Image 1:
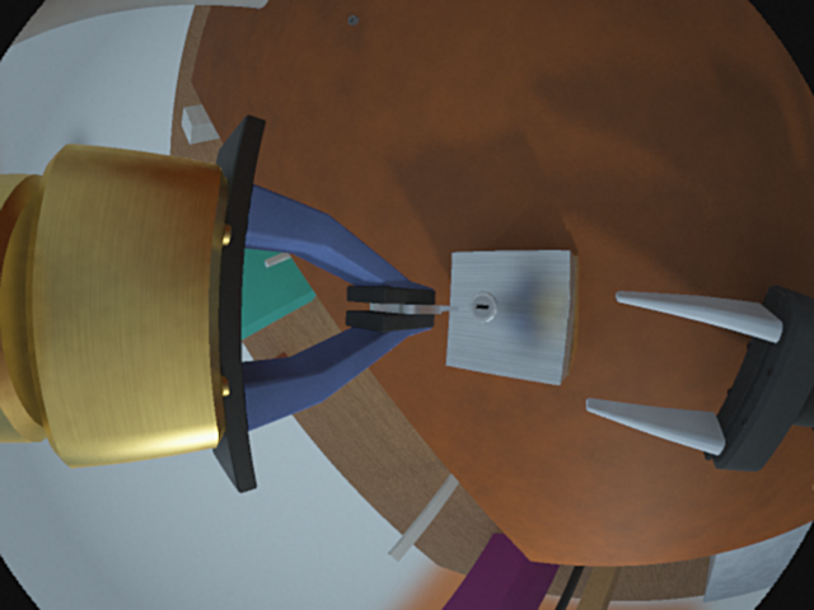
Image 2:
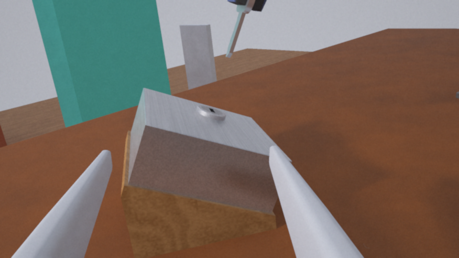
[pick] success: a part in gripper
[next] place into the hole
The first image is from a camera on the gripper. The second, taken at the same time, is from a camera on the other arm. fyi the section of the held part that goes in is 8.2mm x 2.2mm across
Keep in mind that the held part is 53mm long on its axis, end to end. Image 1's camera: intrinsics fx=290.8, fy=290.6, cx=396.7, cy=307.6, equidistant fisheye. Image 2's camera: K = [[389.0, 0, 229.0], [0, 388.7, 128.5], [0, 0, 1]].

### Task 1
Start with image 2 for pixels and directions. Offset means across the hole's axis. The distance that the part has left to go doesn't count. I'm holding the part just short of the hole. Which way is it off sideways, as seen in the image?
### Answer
Left.
